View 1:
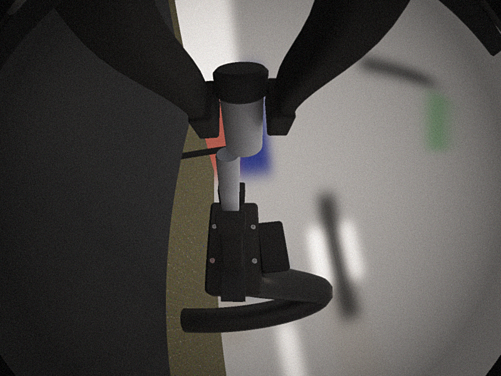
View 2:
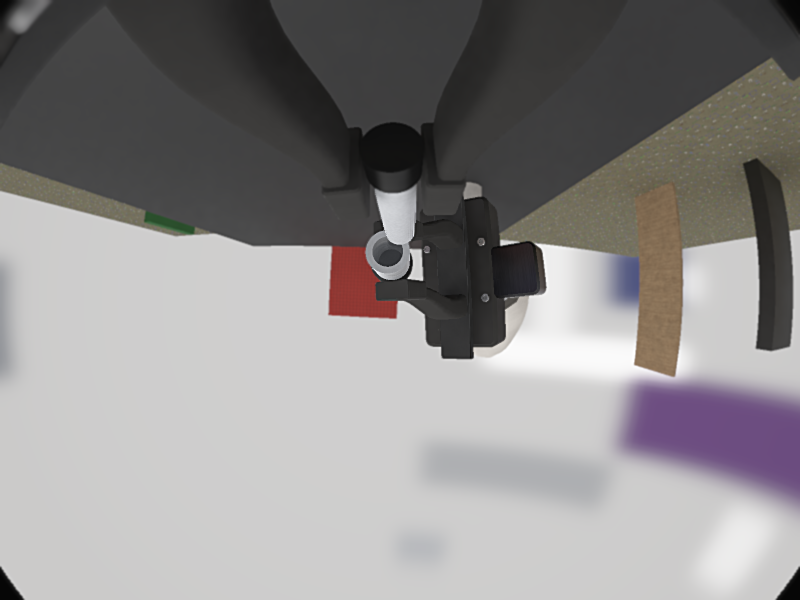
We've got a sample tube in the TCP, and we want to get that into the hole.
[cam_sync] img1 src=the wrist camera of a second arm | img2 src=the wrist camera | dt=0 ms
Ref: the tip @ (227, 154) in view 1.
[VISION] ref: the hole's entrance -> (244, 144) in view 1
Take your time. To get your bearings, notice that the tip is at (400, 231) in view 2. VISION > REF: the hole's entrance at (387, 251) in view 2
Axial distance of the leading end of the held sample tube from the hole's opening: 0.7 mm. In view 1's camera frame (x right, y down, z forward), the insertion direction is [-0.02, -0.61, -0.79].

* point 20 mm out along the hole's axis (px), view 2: (383, 239)
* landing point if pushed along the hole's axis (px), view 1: (227, 152)

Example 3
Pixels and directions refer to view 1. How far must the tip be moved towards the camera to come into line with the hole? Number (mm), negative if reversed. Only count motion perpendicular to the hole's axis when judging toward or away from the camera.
-4

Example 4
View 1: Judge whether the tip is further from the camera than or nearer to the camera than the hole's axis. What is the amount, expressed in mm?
nearer, 4 mm
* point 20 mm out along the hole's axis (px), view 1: (245, 174)

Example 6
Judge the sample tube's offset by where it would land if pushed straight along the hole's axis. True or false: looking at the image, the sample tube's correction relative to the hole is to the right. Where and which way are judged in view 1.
True

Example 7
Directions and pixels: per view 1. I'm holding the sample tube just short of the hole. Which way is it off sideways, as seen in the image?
Left.
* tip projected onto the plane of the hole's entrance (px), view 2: (400, 231)

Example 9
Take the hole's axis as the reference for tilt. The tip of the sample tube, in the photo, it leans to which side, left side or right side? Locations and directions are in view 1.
right
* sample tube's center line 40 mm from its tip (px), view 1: (230, 203)
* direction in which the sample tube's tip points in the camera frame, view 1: [0.06, -0.61, -0.79]

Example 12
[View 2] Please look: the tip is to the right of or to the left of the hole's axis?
right

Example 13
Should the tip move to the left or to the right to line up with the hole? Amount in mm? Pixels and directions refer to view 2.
left, 5 mm
